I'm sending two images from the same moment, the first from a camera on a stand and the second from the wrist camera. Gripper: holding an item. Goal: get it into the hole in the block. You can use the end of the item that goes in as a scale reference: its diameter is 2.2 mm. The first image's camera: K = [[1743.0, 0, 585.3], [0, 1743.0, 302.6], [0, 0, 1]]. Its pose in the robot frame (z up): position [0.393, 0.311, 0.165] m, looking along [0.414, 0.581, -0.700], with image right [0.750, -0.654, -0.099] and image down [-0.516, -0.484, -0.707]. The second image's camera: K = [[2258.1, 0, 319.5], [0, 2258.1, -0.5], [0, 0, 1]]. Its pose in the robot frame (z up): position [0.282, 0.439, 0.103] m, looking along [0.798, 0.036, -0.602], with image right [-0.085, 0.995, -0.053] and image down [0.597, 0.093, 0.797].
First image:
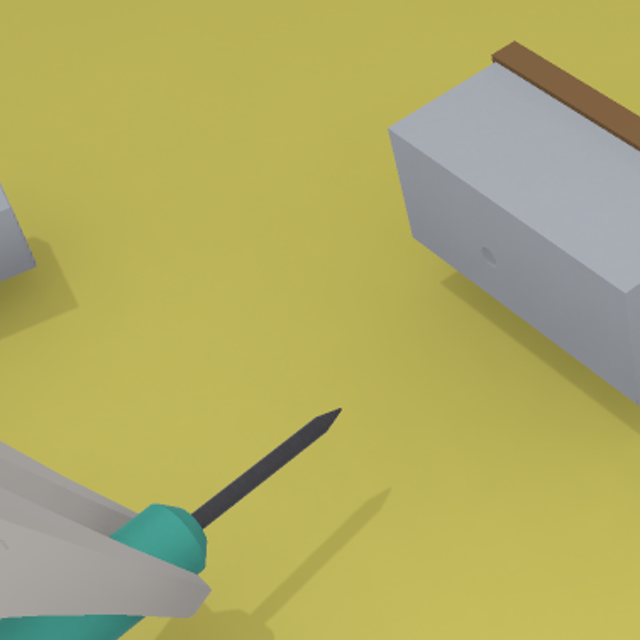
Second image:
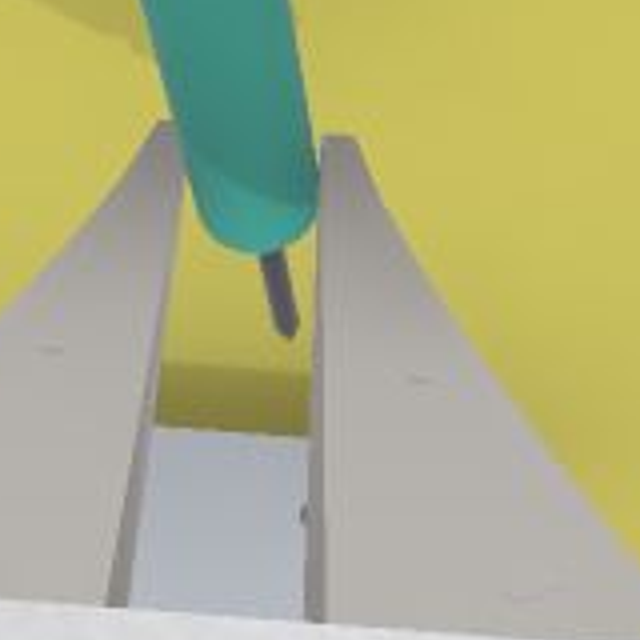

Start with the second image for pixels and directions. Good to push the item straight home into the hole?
Not yet. Tilt the item's back end 8° right and 5° away from the camera, pivoting on its leading end. Move the item 4.3 mm right and 3.0 mm toward the camera. Then guide it straight in.
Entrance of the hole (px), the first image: [488, 256]
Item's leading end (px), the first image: [341, 408]
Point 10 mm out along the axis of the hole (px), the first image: [427, 297]
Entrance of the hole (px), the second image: [314, 515]
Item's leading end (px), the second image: [290, 339]
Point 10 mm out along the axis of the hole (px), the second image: [322, 469]
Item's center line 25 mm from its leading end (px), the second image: [259, 200]
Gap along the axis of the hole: 27.3 mm
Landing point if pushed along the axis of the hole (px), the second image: [273, 478]
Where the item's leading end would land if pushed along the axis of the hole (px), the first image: [512, 290]
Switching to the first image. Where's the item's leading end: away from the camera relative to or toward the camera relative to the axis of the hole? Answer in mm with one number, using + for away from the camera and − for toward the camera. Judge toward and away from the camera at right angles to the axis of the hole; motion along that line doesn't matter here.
-0.2
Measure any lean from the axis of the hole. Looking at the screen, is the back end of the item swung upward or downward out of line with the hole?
downward
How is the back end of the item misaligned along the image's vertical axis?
Tilted down
